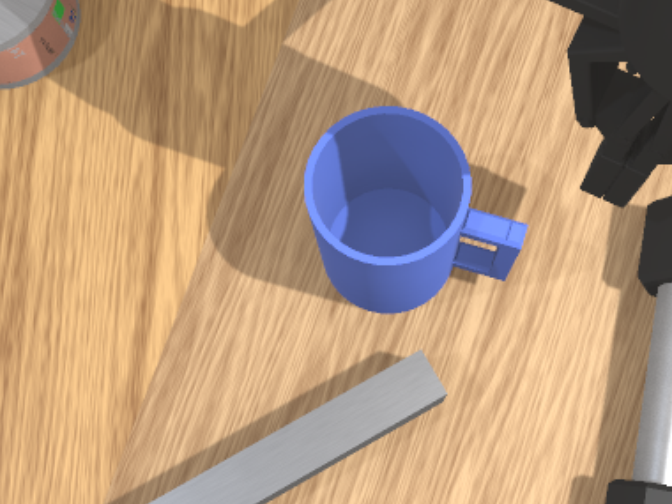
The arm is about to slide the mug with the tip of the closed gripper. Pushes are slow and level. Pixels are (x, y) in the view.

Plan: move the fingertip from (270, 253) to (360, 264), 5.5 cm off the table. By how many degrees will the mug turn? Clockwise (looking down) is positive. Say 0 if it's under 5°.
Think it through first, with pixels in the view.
In the view, it goes mostly right.
The center of mass is at (400, 228). Projected to the push's height, it's at (400, 213).
The push's line passes below the center of mass.
Pushing right, below the center of mass, turns it counterclockwise.
Answer: -24
